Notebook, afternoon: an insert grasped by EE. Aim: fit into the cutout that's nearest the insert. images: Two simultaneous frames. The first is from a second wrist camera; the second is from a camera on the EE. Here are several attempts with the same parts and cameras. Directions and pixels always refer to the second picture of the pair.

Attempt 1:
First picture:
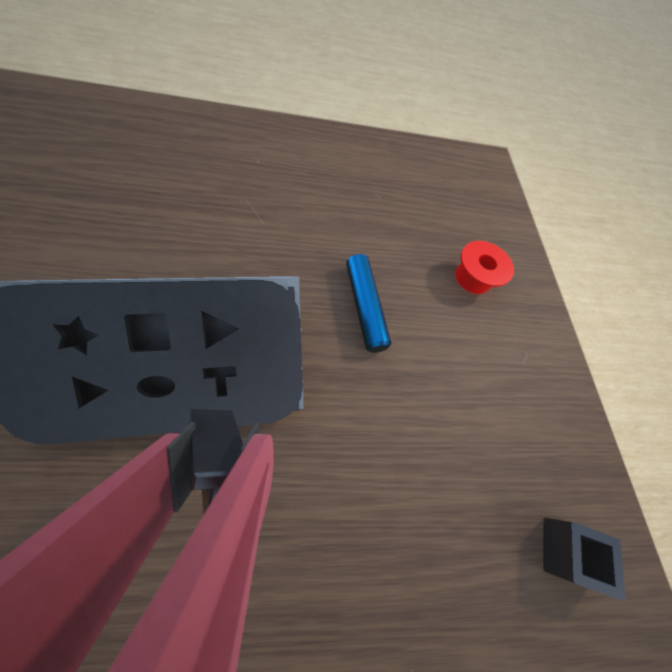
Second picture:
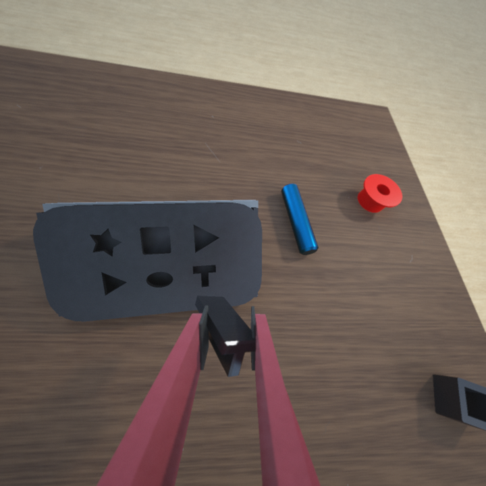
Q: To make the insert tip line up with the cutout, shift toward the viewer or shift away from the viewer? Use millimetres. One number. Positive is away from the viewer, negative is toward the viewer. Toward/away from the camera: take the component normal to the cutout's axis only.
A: -6.0

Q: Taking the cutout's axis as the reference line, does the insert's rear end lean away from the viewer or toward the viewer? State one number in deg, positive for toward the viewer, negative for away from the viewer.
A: -2

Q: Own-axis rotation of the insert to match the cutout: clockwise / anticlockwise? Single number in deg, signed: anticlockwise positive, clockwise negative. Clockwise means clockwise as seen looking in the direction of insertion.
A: 16

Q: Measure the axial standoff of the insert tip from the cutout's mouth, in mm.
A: 31.7 mm

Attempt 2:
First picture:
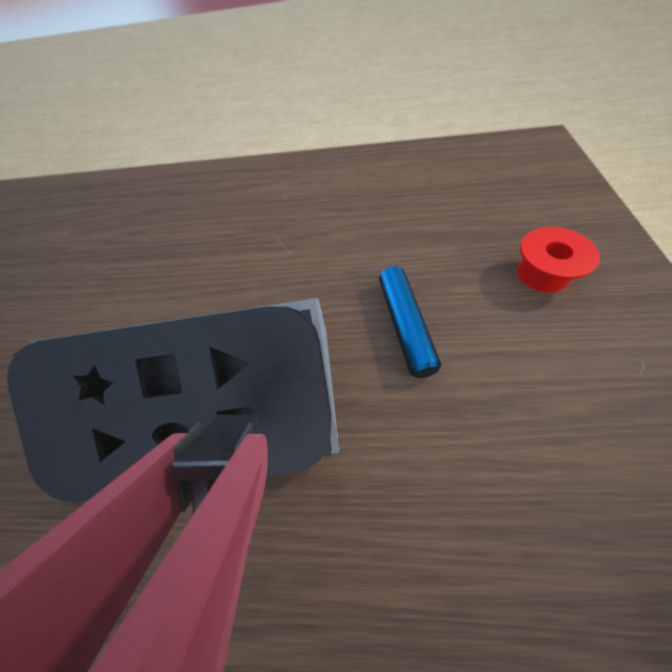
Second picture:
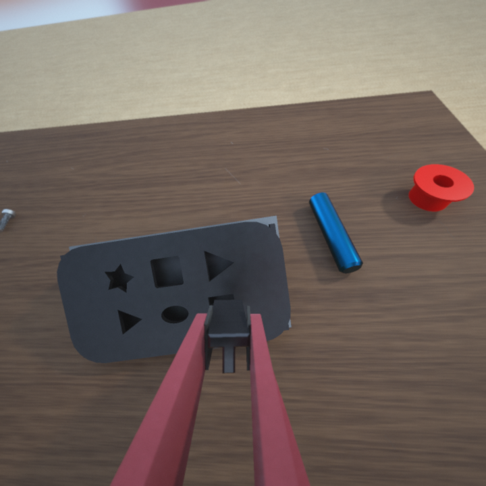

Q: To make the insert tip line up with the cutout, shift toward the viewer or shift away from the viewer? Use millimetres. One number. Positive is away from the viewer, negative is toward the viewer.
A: 1.9

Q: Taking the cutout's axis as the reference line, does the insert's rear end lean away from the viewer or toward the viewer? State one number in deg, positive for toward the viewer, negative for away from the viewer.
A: 3

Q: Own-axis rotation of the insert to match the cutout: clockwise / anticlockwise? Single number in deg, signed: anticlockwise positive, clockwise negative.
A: 9

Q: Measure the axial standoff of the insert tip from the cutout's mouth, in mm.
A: 9.2 mm

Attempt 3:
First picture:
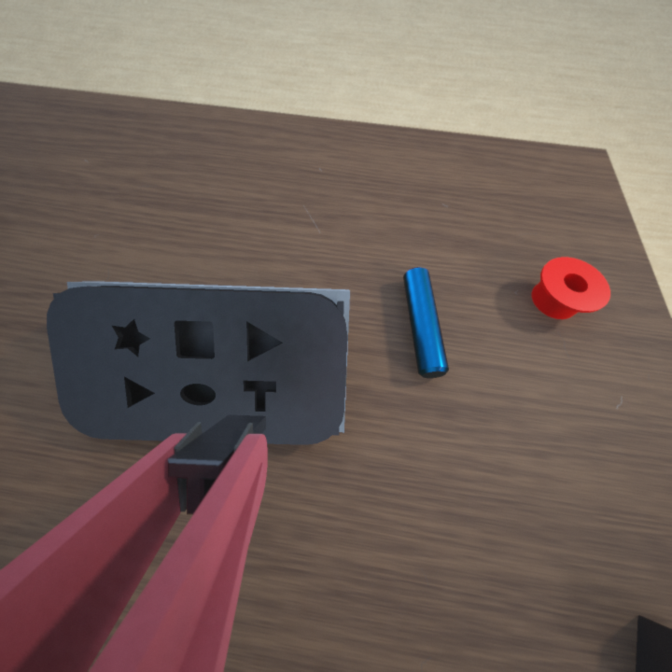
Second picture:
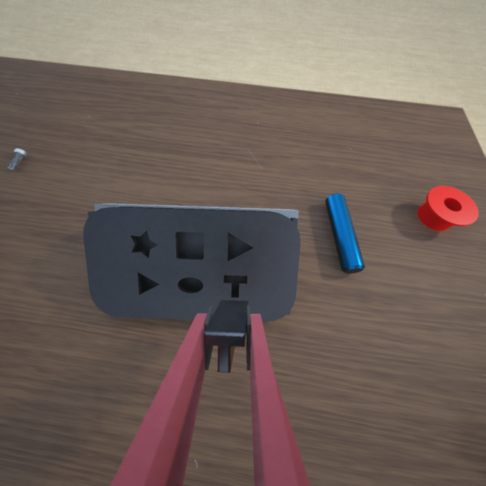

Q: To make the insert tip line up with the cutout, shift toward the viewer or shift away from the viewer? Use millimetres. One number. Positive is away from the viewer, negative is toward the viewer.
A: -6.0

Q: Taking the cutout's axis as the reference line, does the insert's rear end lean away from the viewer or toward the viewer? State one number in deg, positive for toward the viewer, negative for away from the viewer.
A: 9

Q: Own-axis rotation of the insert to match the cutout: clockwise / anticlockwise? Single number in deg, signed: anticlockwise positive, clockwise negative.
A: -1

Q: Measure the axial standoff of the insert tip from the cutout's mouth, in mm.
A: 22.3 mm

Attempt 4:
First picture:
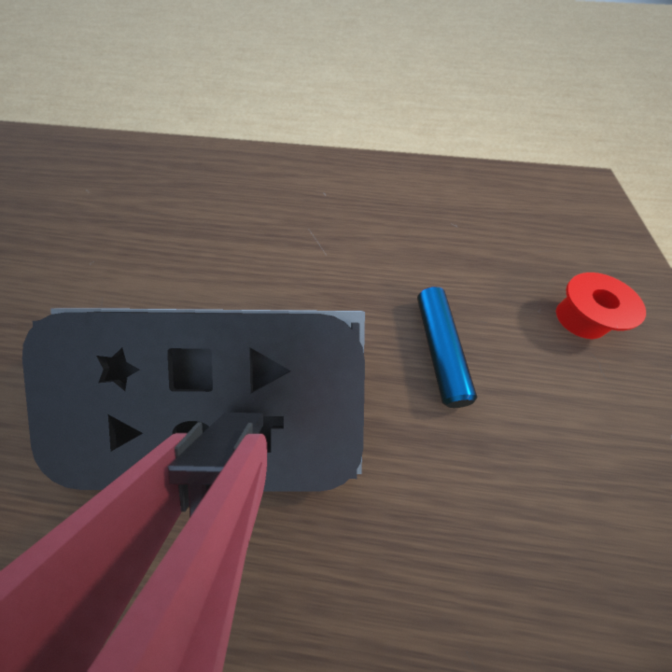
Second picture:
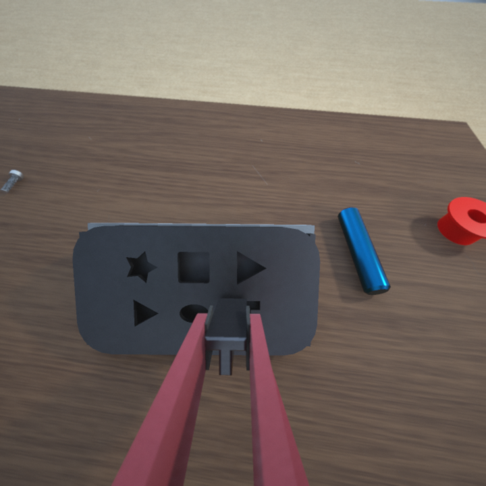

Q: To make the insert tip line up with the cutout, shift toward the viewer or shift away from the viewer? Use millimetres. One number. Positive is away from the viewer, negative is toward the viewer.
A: 2.1

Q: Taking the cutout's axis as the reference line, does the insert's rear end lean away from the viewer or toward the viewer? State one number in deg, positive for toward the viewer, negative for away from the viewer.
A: -1

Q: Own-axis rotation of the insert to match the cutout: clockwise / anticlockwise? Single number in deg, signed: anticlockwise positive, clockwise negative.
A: 0

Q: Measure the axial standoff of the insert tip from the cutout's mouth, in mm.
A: 1.5 mm

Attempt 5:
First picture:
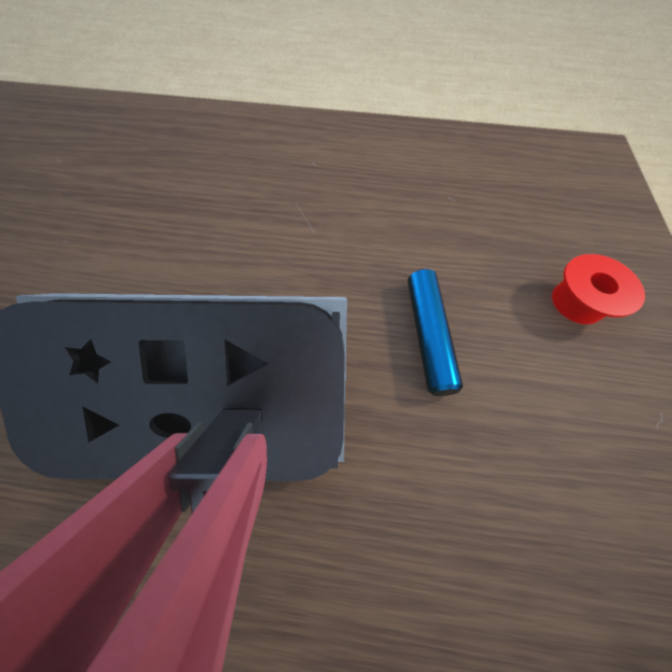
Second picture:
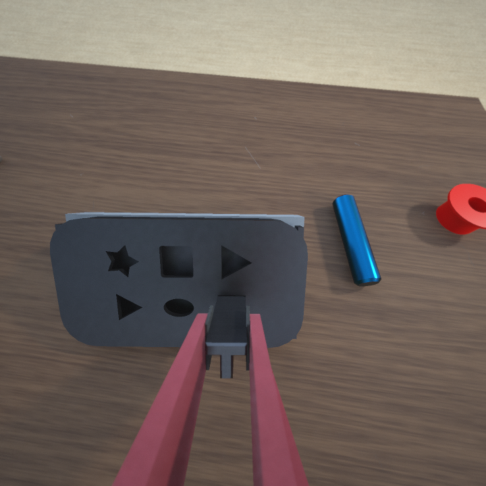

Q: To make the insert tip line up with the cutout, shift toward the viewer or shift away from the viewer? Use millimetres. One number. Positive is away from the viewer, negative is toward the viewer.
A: 0.0

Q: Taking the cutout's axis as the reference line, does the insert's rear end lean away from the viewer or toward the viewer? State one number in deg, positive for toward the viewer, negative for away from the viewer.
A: 0

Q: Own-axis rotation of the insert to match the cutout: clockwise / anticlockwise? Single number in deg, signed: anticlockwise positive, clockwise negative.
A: 0

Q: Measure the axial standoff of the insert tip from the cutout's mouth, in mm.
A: 0.1 mm

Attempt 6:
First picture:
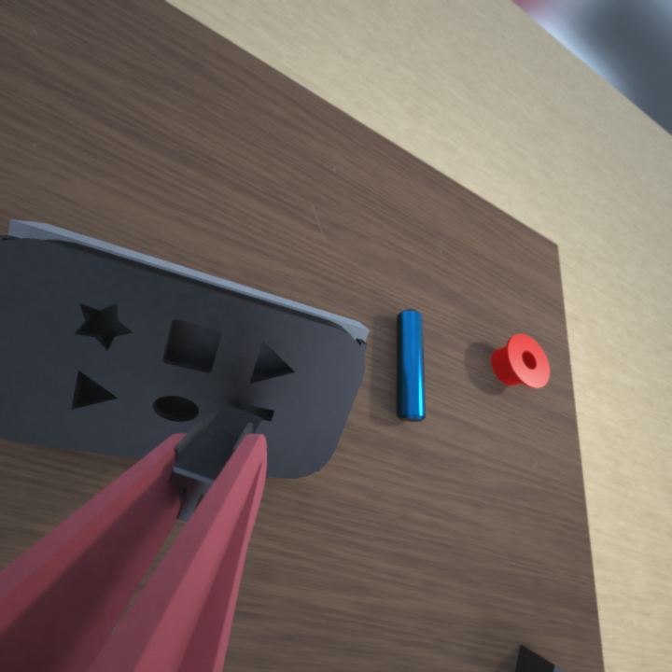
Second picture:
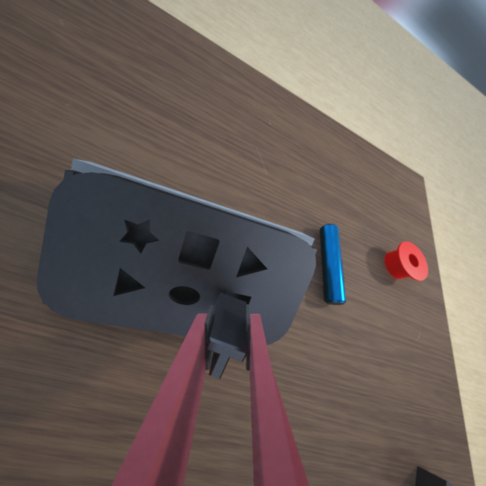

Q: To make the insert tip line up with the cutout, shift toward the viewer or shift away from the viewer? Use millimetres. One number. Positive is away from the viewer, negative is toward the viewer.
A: 2.4

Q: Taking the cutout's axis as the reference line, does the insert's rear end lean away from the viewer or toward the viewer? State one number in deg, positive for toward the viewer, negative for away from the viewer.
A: 8

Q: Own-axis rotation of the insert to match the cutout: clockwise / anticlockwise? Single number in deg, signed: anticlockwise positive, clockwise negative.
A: 3

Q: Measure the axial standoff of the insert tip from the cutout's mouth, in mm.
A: 4.0 mm
